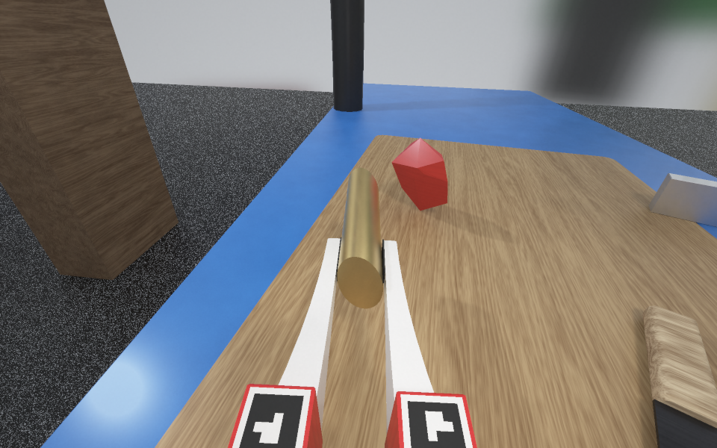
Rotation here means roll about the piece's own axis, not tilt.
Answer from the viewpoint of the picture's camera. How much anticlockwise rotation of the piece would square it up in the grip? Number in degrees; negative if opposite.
-14

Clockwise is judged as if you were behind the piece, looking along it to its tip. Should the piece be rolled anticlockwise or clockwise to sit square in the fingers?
Clockwise

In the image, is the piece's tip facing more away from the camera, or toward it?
Away

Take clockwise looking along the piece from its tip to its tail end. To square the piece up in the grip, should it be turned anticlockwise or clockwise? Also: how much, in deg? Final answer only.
Anticlockwise, 14°
